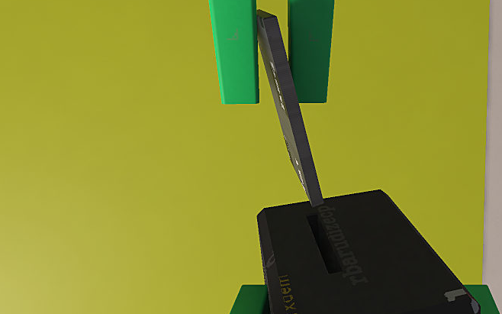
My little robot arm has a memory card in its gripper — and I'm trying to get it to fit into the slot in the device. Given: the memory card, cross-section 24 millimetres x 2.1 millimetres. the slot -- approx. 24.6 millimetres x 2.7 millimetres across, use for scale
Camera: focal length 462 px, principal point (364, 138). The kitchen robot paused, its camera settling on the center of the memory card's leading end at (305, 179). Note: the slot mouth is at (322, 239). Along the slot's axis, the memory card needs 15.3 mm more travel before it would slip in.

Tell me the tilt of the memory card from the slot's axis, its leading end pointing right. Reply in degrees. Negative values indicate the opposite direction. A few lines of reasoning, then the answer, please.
Leading end at (305, 179)
30 mm back along its center line: (264, 24)
If it were straight, that would be at (292, 20)
The difference has a component of 27.9 px left
At about 5.86 px/mm, that's 27.9 / 5.86 = 4.8 mm
Its rear end leans asin(4.8 / 30) = 9° that way, so its leading end points right
So: 9
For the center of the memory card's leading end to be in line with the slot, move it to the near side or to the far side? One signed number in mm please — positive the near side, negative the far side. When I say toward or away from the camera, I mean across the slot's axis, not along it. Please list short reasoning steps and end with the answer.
Leading end at (305, 179), slot at (322, 239)
Gap along the axis ≈ 15.3 mm
Pushed straight in, it lands at (310, 248)
Its miss has a component of 8.1 px to the near side
Scale that way ≈ 2.5 px/mm
Offset = 8.1 / 2.5 = 3.2 mm
So: -3.2
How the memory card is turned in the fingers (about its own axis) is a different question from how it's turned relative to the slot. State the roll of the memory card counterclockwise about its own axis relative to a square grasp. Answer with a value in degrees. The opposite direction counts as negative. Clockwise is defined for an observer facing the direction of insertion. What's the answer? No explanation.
6
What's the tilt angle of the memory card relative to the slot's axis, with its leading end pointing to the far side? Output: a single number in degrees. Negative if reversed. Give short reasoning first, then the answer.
If it were straight, the memory card would be seen about 67° from end-on
It's seen about 66° from end-on
Its rear end leans 67 - 66 = 1° to the near side, so its leading end points to the far side
So: 1
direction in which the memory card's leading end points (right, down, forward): [0.19, 0.91, 0.36]
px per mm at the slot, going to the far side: 2.4
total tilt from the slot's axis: 9°
